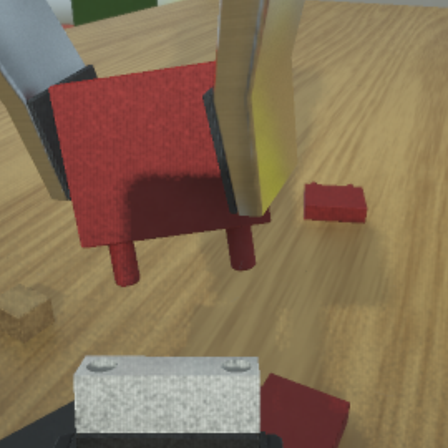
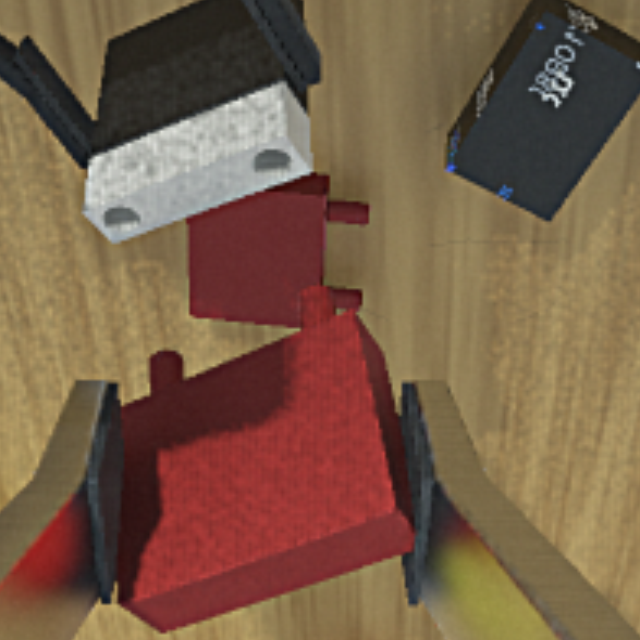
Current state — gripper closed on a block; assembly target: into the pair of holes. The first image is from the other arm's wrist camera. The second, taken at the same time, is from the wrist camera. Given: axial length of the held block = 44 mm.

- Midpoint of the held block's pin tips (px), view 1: [186, 275]
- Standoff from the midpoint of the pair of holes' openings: 13.1 mm
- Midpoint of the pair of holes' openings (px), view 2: [194, 192]
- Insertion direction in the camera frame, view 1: [0.00, 0.99, 0.16]
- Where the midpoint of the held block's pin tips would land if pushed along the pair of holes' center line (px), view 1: [186, 331]
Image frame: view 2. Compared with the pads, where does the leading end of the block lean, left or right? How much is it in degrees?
Left, 6°
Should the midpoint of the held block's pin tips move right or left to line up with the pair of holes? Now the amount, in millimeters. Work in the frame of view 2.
Left, 7.3 mm
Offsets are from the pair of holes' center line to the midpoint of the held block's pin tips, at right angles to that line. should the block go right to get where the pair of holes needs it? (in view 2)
no
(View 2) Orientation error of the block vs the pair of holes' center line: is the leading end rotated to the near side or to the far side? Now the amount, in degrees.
Far side, 7°
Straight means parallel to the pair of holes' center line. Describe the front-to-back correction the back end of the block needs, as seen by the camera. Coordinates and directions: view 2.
Leaning away from the camera
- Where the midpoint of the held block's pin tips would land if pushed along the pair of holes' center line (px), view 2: [239, 262]
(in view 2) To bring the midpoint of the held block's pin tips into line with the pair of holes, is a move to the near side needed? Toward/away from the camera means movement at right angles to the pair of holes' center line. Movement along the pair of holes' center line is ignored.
Yes
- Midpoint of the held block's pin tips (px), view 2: [238, 327]
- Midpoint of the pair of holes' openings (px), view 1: [169, 365]
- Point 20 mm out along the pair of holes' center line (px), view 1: [167, 265]
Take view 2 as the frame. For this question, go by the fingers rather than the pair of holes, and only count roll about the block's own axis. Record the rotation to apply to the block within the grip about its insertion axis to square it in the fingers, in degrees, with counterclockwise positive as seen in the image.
-27°
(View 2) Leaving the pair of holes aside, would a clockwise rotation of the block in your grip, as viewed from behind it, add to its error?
No
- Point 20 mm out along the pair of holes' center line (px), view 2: [189, 297]
